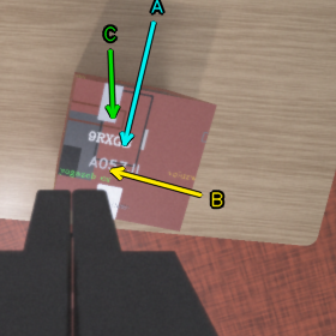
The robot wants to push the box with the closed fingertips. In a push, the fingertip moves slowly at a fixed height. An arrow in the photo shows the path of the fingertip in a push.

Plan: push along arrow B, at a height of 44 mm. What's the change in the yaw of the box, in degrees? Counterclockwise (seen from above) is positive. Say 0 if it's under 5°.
-43
